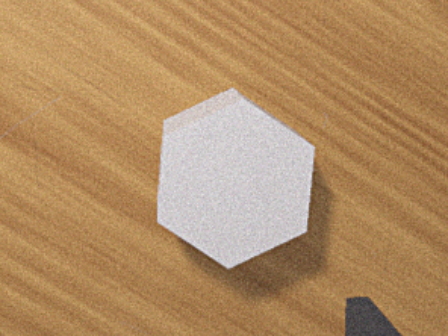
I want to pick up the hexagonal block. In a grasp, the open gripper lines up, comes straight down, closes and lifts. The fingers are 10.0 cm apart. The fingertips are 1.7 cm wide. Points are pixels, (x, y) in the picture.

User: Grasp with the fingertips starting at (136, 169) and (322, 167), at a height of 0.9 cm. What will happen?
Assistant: It's held firmly, and lifts cleanly.
